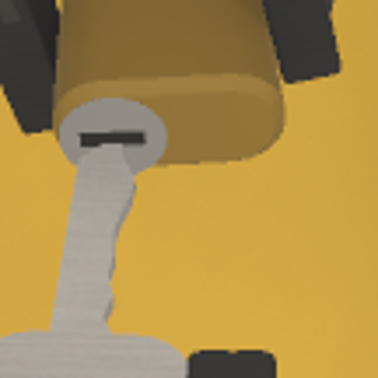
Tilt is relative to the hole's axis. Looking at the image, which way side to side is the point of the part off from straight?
Right
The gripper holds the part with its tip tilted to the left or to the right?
The tip is tilted to the right.
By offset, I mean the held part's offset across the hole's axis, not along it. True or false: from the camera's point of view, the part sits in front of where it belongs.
False
